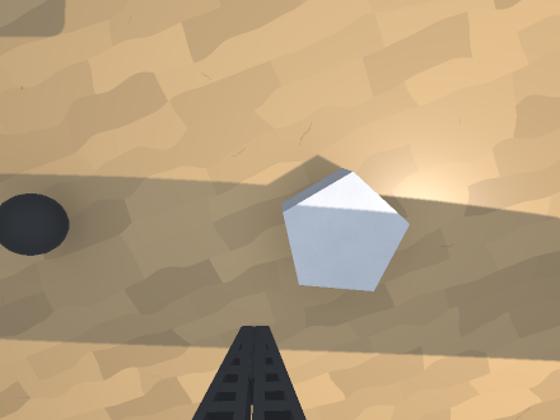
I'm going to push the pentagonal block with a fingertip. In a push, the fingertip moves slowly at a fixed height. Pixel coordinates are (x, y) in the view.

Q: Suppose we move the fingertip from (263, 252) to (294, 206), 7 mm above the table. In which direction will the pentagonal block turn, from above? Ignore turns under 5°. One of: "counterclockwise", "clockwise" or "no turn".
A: clockwise

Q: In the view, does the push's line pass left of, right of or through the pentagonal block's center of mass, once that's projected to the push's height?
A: Left of it

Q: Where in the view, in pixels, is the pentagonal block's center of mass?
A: (338, 231)

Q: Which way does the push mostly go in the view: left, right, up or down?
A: up
